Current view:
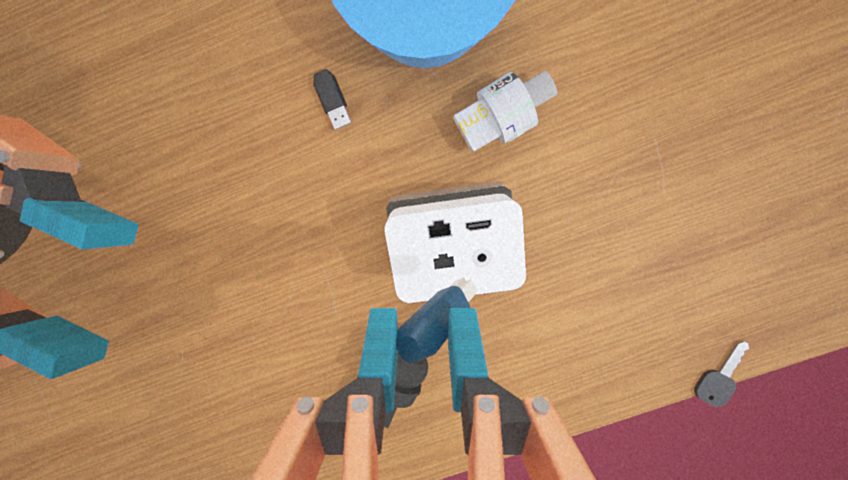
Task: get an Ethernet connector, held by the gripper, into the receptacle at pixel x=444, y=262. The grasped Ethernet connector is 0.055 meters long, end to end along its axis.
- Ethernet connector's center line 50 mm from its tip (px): (415, 342)
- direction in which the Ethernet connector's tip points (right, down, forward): [0.48, -0.29, 0.83]
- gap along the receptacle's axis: 30.0 mm
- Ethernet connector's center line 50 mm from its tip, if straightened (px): (481, 349)
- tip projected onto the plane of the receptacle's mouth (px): (459, 265)

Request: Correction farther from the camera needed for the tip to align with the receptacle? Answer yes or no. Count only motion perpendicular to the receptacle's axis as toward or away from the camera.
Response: no

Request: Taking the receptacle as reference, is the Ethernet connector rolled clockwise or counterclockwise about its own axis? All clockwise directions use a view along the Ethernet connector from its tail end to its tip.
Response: counterclockwise

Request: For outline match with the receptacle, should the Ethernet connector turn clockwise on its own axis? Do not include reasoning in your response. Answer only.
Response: yes

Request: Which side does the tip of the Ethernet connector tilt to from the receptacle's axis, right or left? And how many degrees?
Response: right, 28°

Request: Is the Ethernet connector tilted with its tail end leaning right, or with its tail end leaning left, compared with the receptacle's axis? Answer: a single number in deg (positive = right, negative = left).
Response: -28
